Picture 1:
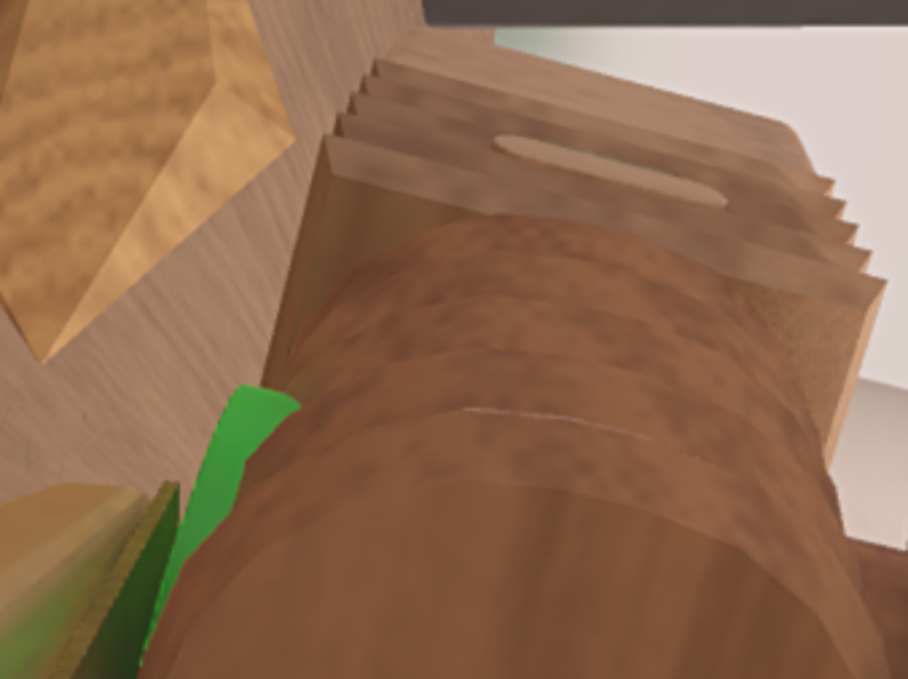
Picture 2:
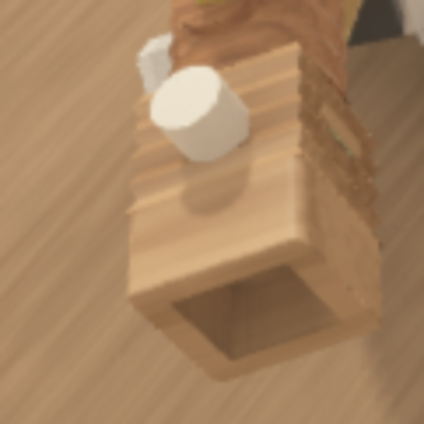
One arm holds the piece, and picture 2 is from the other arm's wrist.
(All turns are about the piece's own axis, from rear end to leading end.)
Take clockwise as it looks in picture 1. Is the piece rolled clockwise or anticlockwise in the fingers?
Clockwise
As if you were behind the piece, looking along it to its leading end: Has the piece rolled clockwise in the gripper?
Yes
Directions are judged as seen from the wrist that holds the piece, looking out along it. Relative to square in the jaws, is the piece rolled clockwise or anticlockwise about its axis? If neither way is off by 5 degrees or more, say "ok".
Clockwise
